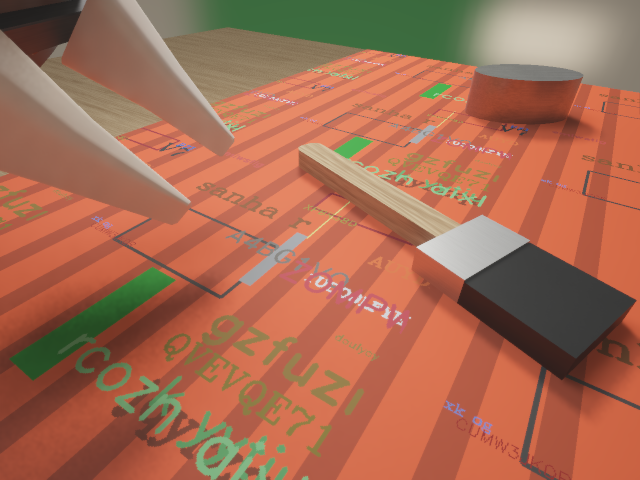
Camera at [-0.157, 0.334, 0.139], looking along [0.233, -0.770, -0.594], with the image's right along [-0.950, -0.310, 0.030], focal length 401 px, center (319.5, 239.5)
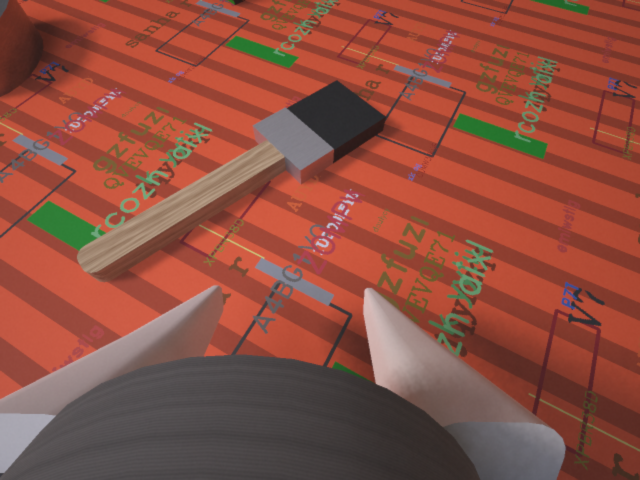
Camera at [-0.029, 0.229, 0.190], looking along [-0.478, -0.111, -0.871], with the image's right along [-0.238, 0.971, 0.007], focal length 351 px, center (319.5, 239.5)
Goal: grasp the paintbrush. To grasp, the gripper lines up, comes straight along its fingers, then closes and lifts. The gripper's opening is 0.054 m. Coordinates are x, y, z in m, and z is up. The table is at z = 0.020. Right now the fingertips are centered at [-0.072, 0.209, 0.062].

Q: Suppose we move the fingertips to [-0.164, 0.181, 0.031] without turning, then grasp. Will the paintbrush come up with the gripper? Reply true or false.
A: false
